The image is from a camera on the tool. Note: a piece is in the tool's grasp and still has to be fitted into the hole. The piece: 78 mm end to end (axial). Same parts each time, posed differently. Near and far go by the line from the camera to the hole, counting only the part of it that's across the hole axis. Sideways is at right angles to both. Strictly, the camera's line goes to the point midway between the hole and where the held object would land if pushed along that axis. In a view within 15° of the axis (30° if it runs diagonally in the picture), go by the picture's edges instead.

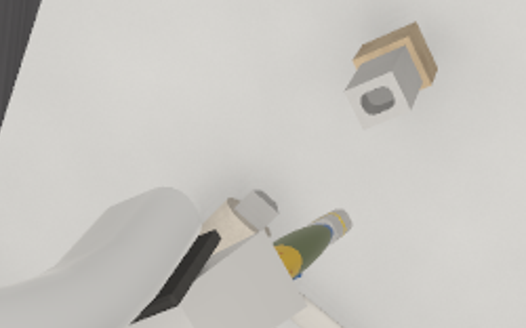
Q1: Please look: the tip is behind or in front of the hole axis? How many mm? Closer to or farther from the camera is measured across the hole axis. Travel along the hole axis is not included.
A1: 4 mm behind
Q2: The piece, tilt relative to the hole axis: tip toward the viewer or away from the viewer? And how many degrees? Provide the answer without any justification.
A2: 8.0° away
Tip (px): [333, 224]
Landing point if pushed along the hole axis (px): [382, 121]

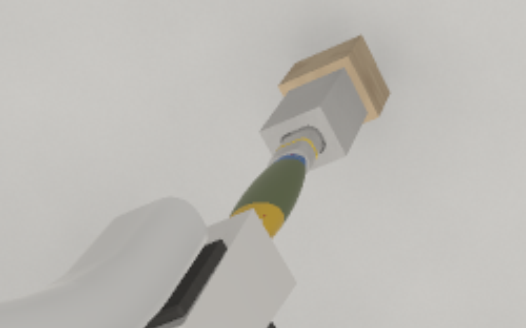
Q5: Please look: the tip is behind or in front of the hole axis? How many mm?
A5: 0 mm
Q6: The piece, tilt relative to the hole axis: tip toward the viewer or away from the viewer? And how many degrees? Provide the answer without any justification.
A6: 0.0°
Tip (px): [302, 144]
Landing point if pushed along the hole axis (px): [302, 144]

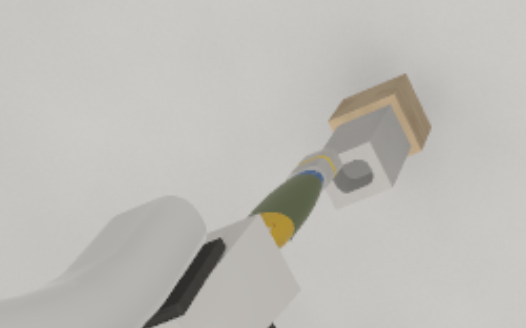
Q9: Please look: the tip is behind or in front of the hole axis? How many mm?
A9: 4 mm in front
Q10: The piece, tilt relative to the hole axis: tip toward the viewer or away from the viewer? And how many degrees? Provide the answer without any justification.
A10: 0.5° away
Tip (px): [322, 163]
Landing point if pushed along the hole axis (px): [336, 142]
